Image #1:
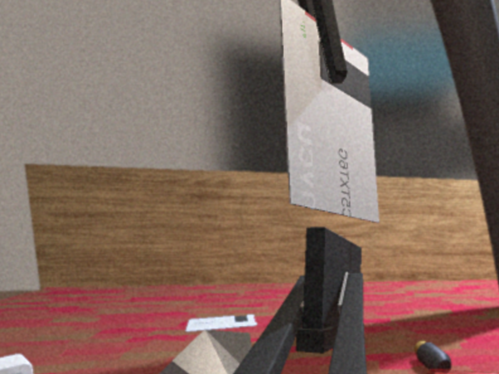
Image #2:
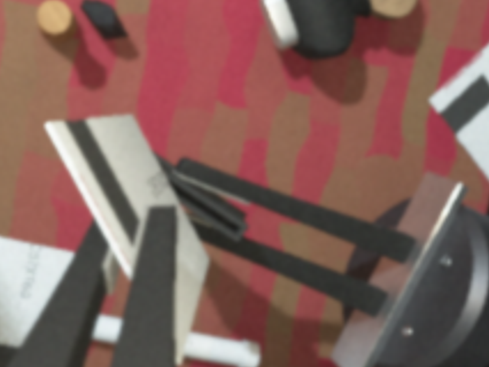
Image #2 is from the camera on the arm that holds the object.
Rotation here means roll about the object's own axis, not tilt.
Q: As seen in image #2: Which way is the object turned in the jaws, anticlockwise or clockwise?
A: Anticlockwise
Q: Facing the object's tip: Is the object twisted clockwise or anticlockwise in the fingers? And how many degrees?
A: 24° clockwise
